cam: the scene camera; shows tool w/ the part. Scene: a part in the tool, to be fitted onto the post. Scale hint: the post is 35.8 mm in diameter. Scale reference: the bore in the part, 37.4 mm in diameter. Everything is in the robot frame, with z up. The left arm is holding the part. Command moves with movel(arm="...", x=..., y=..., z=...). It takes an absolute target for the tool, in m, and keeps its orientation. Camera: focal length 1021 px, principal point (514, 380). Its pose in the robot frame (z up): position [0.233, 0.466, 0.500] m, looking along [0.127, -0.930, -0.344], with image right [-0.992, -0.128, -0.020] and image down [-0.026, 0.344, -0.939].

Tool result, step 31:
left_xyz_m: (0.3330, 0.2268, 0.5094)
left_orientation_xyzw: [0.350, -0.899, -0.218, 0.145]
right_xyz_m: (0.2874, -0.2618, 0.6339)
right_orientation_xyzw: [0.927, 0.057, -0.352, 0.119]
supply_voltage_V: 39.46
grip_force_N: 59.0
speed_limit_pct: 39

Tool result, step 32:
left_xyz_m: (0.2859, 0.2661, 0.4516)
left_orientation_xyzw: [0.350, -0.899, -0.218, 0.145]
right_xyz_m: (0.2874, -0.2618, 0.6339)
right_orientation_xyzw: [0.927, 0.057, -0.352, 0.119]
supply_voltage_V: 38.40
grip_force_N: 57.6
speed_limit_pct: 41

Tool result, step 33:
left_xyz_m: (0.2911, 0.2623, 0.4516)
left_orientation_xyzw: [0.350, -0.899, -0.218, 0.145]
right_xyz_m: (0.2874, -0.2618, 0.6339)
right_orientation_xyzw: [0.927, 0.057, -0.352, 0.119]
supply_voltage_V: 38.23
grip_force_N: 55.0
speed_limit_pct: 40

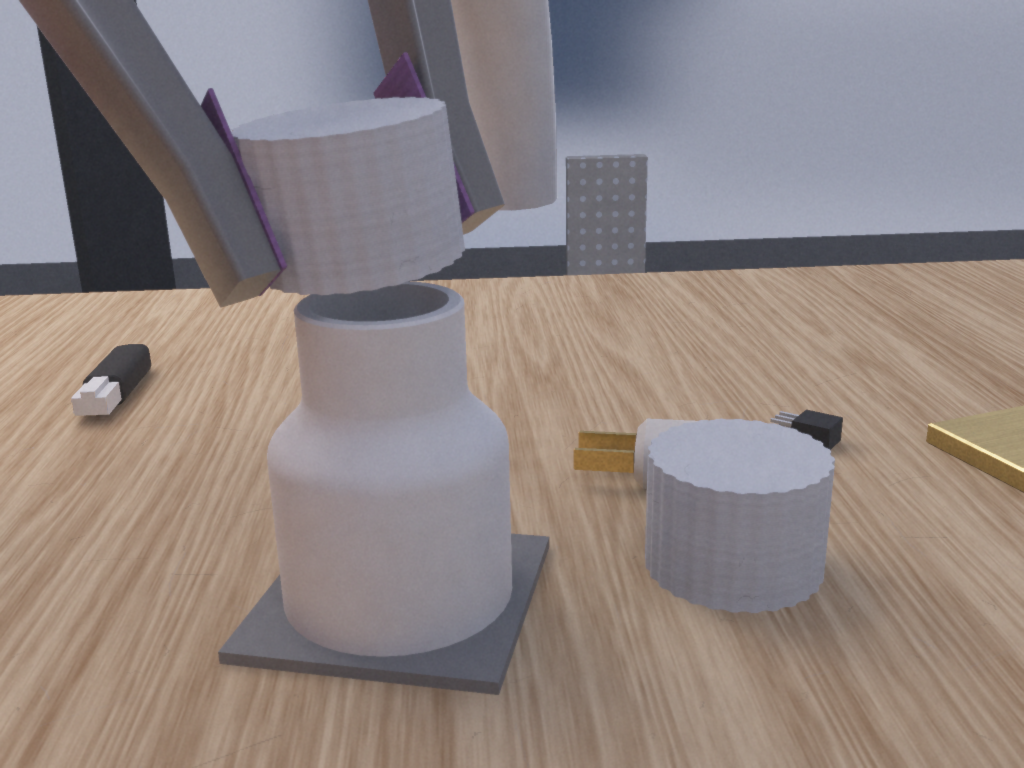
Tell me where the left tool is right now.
(0.2911, 0.2623, 0.4516)
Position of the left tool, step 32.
(0.2859, 0.2661, 0.4516)
